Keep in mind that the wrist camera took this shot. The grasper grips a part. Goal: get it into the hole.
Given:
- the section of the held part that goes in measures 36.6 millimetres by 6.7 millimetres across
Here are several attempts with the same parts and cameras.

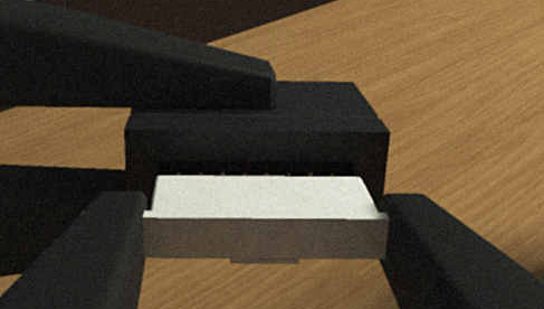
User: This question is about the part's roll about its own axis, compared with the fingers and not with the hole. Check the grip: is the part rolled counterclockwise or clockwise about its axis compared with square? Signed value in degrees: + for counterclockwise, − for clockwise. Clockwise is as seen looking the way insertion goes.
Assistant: 0
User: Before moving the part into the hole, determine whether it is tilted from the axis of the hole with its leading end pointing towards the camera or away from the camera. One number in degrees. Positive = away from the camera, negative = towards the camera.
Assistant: 0
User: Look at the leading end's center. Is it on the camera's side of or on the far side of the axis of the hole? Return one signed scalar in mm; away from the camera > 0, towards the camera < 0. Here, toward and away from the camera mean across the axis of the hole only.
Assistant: 0.0
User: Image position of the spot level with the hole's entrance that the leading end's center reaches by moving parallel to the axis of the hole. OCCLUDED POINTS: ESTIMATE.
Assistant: (256, 178)

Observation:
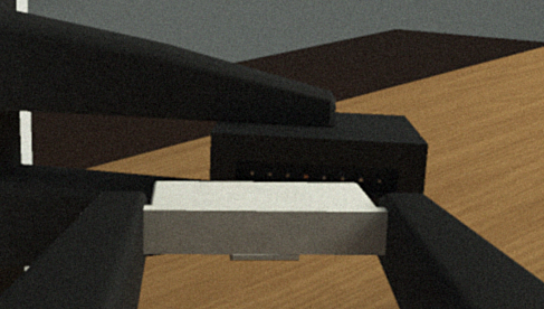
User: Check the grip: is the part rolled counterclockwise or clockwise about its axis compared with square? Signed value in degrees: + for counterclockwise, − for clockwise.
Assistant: -1
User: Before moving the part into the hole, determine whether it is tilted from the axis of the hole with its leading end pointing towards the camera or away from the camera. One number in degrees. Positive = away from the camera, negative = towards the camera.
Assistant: 0
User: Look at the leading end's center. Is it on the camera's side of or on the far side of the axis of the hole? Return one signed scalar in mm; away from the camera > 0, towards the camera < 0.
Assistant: -5.5
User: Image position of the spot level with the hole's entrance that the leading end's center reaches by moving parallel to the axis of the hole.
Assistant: (265, 153)

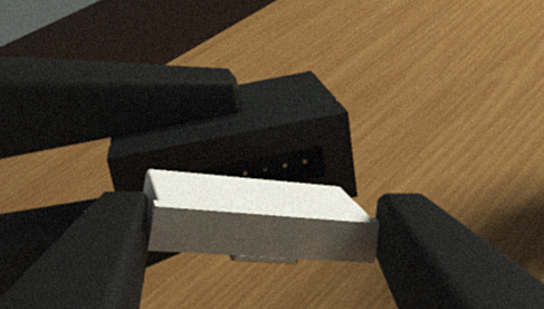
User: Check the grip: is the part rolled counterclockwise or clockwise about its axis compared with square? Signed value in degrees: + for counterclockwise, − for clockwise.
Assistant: -10
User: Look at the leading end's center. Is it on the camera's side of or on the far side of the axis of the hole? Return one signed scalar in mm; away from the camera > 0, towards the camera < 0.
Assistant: -3.6
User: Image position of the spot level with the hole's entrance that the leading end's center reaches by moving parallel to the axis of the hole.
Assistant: (234, 162)
